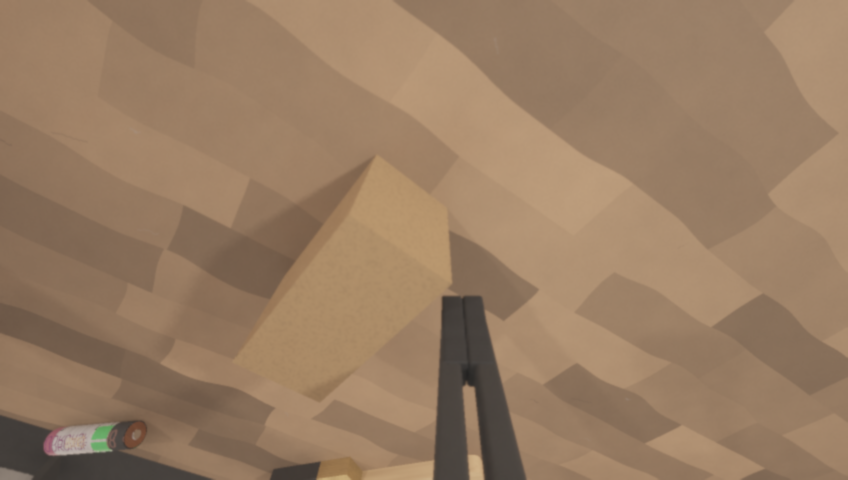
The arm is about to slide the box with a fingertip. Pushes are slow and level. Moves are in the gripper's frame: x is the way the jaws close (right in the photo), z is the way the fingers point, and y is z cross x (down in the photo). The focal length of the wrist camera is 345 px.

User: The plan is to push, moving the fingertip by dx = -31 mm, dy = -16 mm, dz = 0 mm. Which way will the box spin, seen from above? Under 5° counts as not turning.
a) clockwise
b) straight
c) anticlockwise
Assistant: c
